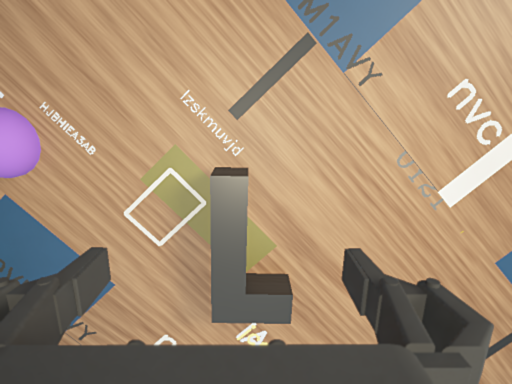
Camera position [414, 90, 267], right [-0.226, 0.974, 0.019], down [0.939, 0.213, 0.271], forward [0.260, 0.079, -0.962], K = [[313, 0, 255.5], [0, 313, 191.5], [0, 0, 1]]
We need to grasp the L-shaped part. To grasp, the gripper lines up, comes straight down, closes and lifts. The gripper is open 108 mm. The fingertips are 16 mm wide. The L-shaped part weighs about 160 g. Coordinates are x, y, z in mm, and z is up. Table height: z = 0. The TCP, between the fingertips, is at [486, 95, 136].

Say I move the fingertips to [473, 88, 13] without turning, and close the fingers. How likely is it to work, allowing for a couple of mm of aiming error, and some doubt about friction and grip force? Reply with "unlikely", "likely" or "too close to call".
likely
